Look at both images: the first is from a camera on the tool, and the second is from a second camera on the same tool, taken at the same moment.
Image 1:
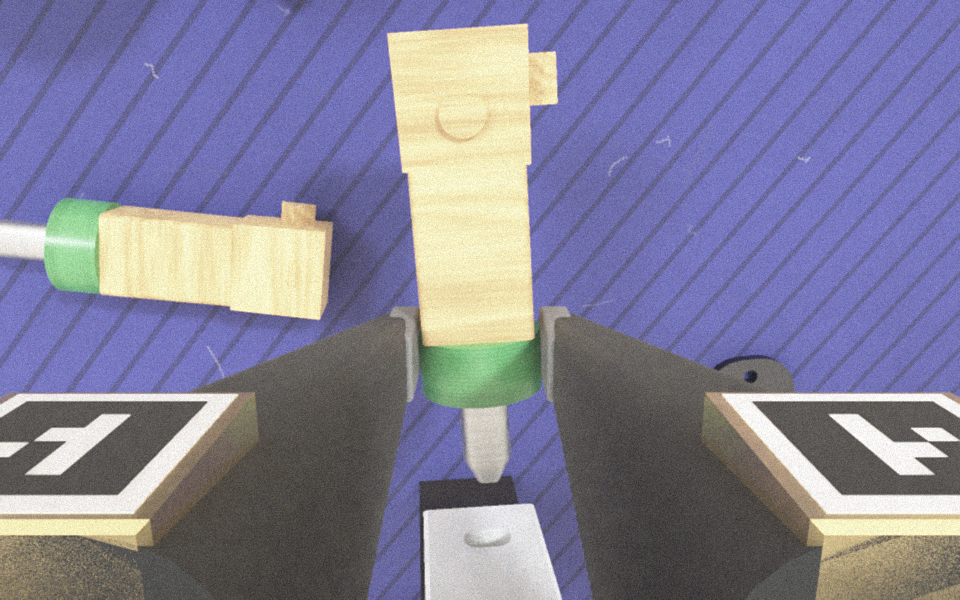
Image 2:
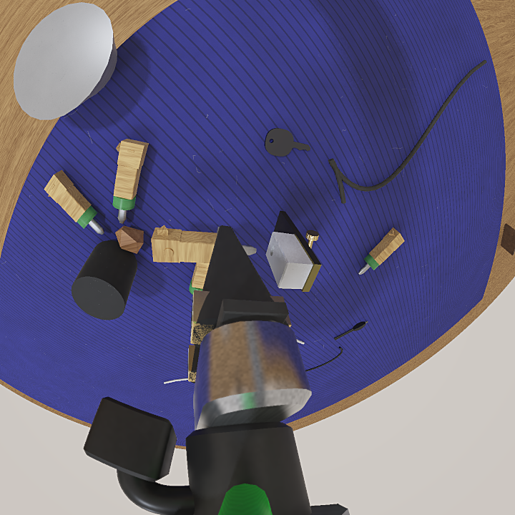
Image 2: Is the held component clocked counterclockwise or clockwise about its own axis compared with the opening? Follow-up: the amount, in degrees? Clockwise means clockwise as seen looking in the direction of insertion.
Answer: 5 degrees clockwise

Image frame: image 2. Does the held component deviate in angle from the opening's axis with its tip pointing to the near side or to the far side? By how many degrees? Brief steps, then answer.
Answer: If it were straight, the held component would be seen about 74° from end-on
It's seen about 76° from end-on
Its tail end leans 76 - 74 = 2° to the far side, so its tip points to the near side
Final answer: 2 degrees to the near side

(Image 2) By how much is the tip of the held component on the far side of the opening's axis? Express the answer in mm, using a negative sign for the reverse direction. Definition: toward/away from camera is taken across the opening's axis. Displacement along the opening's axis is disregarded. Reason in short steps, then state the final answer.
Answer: Image 2: tip at (256, 250), opening at (272, 250)
Image 1: tip at (488, 479), opening at (487, 537)
Let g be the gap along the axis, d the offset away from image 2's camera, and s the offset downward in image 2
s ≈ 1.3 mm
In image 2 it looks 12.6 mm out along the axis: 0.94 g + 0.34 d = 12.6
In image 1 it looks 0.4 mm across the axis (right is positive): -0.6 d - 0.8 s = 0.4
Solving: g = 14.3 mm, d = -2.4 mm
Final answer: -2.4

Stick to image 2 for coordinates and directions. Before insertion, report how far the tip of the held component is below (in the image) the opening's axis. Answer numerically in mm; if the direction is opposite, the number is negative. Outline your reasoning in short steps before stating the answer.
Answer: Tip at (256, 250), opening at (272, 250)
Gap along the axis ≈ 14.3 mm
Pushed straight in, it lands at (273, 252)
Its miss has a component of 1.7 px toward the bottom of the picture
Scale that way ≈ 1.24 px/mm
Offset = 1.7 / 1.24 = 1.4 mm
Final answer: +1.4

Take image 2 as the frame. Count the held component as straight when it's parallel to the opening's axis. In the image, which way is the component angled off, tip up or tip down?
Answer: Tip up

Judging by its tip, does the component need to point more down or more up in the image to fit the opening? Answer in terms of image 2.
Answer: down

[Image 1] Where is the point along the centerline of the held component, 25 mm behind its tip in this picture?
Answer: (480, 353)

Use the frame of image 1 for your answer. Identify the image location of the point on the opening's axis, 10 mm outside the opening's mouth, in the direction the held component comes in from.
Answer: (486, 492)

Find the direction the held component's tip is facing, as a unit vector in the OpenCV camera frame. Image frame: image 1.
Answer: [0.06, 0.97, 0.25]

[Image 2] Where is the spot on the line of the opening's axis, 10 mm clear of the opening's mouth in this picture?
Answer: (260, 249)

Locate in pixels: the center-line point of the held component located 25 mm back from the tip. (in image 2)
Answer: (224, 248)

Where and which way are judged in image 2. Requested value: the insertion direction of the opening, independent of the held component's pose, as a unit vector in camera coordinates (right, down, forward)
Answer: [0.95, 0.08, 0.28]

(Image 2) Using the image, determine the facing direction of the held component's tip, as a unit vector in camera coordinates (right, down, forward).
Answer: [0.97, 0.06, 0.25]

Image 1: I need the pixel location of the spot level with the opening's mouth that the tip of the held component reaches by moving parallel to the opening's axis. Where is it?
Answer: (489, 546)

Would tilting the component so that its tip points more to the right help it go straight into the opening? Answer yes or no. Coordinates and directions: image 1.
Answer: no

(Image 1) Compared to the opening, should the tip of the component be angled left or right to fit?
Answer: Left.

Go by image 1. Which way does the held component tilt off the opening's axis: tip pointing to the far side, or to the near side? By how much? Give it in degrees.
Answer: 1 degree to the near side
